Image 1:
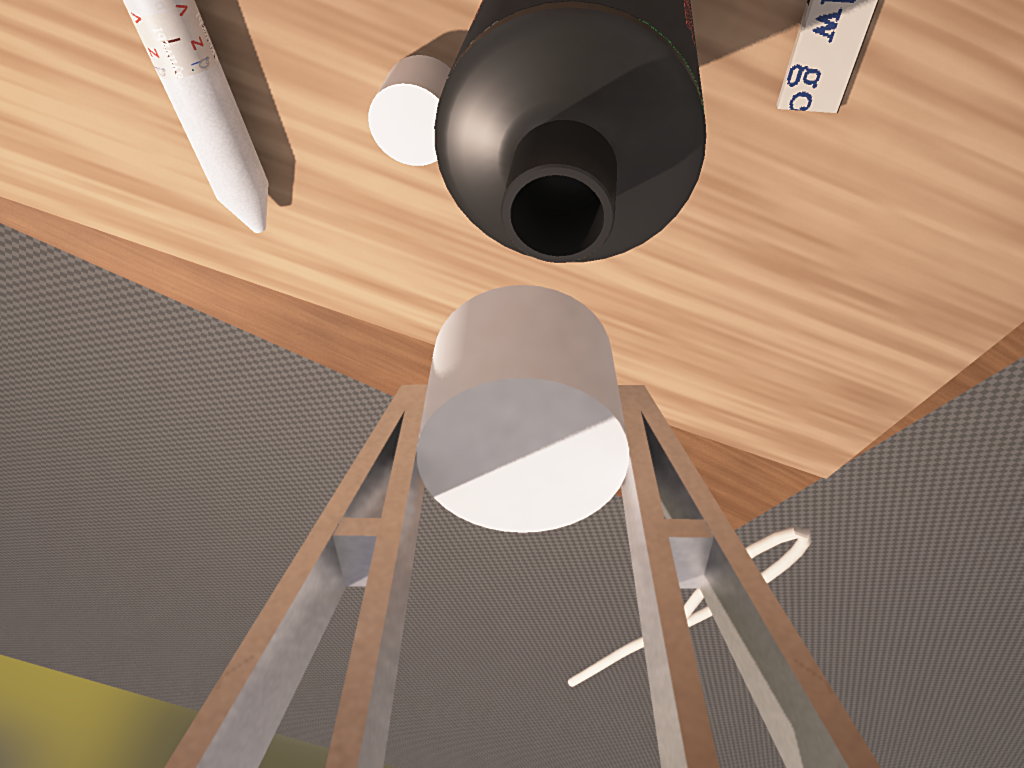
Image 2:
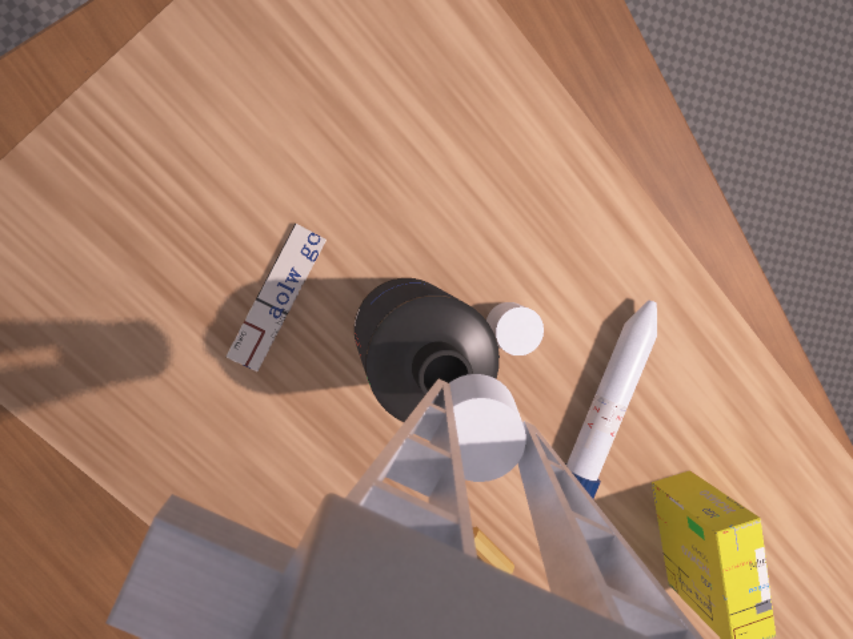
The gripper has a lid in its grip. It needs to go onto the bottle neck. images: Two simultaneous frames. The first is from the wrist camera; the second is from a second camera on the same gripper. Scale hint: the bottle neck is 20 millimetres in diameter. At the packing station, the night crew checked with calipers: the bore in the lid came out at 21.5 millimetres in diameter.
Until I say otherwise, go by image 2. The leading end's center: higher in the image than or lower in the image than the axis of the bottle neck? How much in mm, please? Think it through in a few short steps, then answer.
Leading end at [474, 412], bottle neck at [446, 377]
Gap along the axis ≈ 36.9 mm
Pushed straight on, it lands at [449, 381]
Its miss has a component of 3.9 px toward the bottom of the picture
Scale that way ≈ 2.73 px/mm
Offset = 3.9 / 2.73 = 1.4 mm
So: 1.4 mm lower
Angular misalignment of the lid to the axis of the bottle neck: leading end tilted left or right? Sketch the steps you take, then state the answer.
Leading end at [474, 412]
10 mm back along its center line: [477, 425]
If it were straight, that would be at [483, 423]
The difference has a component of 6.0 px left
At about 3.42 px/mm, that's 6.0 / 3.42 = 1.8 mm
Its rear end leans asin(1.8 / 10) = 10° that way, so its leading end points right
So: right
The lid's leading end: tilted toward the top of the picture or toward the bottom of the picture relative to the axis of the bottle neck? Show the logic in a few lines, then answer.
Leading end at [474, 412]
10 mm back along its center line: [477, 425]
If it were straight, that would be at [483, 423]
The difference has a component of 2.8 px toward the bottom of the picture
At about 3.38 px/mm, that's 2.8 / 3.38 = 0.8 mm
Its rear end leans asin(0.8 / 10) = 5° that way, so its leading end points toward the top of the picture
So: up
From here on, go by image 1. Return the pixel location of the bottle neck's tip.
[556, 217]
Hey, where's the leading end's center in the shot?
[522, 361]
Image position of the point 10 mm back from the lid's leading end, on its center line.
[522, 408]
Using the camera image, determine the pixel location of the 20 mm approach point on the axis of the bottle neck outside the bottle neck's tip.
[545, 289]
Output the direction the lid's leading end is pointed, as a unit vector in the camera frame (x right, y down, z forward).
[0.01, -0.61, 0.79]
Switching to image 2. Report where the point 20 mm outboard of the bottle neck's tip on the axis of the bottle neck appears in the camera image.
[458, 392]
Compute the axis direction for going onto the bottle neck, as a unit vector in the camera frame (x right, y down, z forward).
[-0.17, -0.16, 0.97]
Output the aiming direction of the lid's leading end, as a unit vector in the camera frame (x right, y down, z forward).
[0.00, -0.24, 0.97]
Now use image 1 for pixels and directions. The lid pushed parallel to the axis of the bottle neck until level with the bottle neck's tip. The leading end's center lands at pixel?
[547, 213]
